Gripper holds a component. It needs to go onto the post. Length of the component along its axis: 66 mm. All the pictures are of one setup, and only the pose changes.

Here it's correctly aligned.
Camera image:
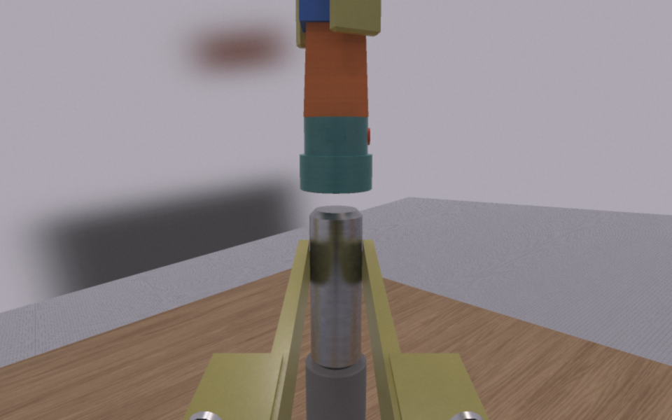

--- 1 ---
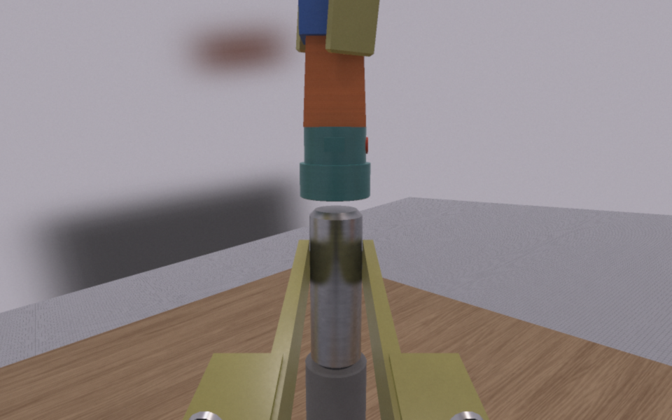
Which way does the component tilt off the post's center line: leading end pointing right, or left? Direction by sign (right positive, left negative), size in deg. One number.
0

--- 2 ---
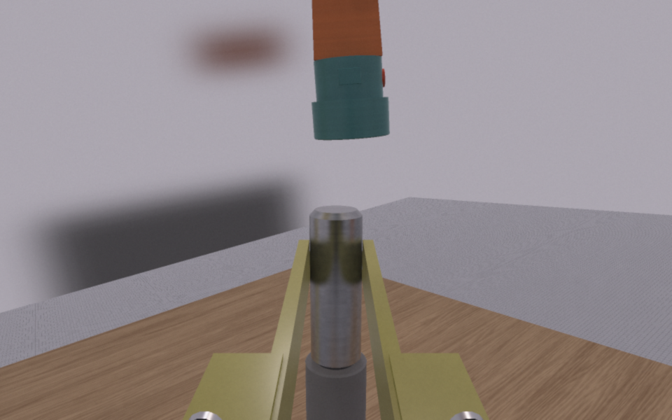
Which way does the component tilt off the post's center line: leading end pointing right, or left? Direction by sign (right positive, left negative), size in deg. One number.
+4

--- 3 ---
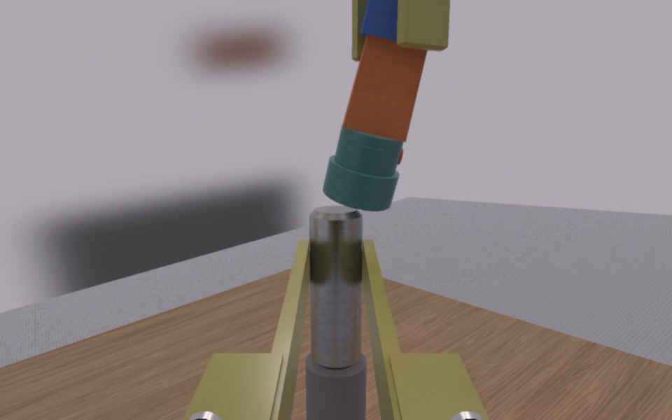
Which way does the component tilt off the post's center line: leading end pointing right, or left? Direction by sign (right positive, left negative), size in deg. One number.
-13

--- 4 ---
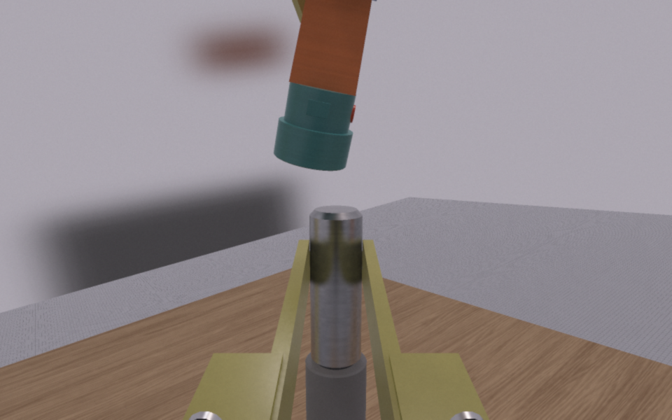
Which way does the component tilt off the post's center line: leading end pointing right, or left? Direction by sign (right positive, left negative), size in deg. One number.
-11

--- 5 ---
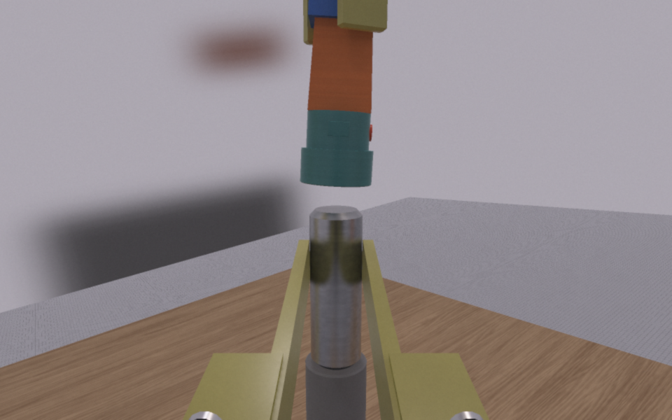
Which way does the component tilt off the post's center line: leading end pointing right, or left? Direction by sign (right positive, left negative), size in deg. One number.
-3

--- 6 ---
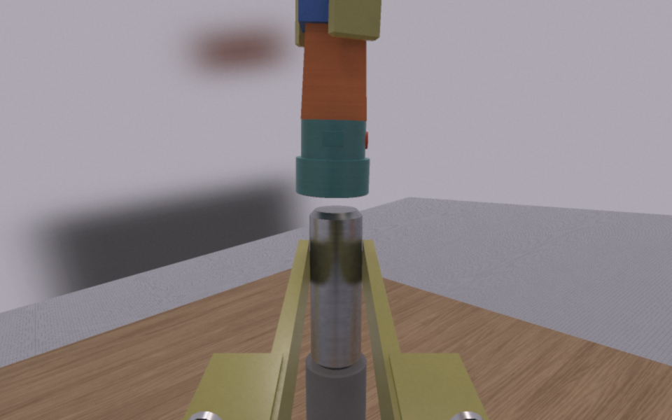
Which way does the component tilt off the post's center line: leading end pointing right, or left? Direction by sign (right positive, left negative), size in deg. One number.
-1

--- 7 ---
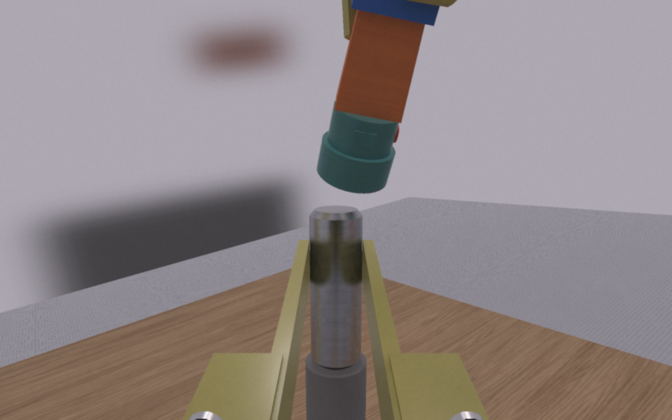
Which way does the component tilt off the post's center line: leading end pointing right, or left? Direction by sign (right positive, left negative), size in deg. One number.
-11
